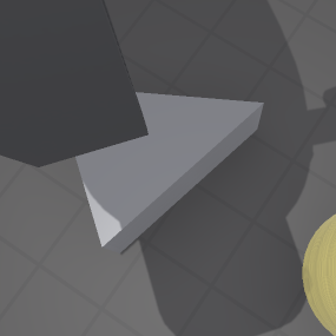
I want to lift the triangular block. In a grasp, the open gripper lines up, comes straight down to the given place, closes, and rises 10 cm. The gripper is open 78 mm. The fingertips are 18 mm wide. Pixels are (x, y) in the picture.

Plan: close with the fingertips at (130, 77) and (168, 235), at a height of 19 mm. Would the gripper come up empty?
No.
